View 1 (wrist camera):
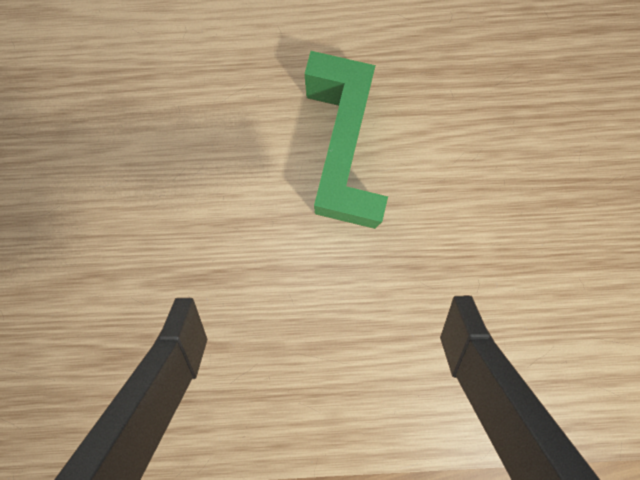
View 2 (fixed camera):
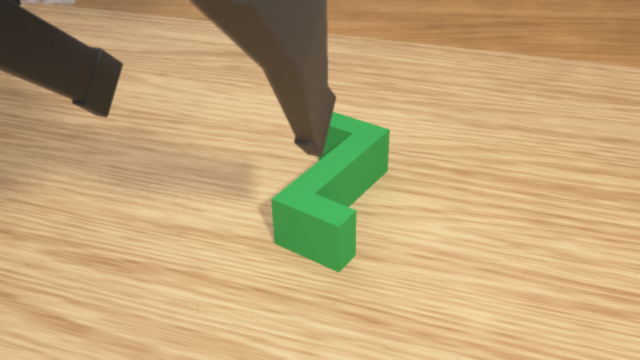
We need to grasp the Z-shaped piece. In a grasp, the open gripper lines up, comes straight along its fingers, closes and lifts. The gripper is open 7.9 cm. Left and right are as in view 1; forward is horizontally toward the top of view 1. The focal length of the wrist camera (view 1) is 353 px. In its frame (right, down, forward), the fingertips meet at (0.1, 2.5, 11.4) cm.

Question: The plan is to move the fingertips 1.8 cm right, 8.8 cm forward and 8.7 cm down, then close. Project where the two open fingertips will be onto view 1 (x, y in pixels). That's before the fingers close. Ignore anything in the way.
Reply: (287, 152) and (420, 150)

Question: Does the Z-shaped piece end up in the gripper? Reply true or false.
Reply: true
